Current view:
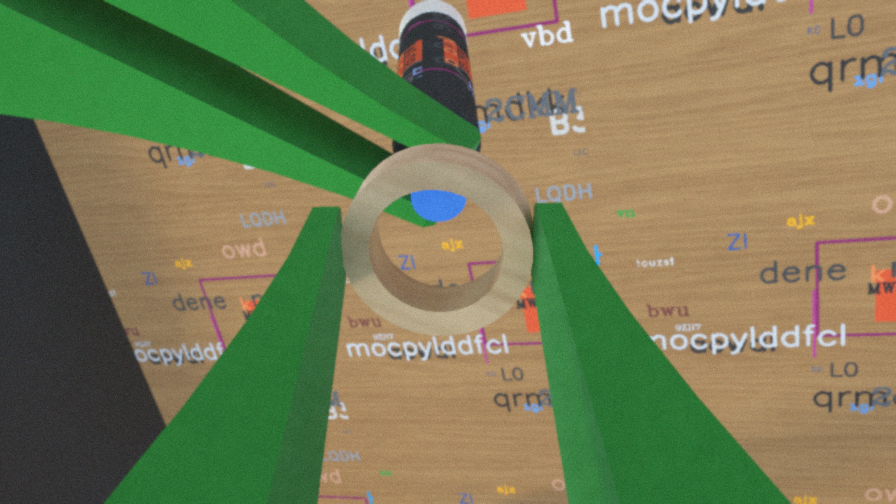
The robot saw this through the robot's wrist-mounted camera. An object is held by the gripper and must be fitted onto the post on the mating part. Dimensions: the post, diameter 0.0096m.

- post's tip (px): (438, 198)
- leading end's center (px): (441, 230)
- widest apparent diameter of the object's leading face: 182 px
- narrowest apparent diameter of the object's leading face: 164 px
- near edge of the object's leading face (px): (439, 142)
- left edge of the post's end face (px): (411, 199)
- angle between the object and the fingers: 9 degrees
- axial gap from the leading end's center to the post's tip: 17.5 mm
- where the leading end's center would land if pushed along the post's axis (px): (439, 176)
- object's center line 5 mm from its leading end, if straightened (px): (442, 248)
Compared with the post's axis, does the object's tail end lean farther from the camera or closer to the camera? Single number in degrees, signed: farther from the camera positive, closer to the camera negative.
-7
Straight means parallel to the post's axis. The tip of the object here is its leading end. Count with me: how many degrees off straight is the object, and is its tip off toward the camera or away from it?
7 degrees, away from the camera.
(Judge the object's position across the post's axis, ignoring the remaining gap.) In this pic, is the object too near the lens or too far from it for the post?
Too near
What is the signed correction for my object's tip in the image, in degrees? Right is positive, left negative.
-7°
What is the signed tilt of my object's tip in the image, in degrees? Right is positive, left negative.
7°
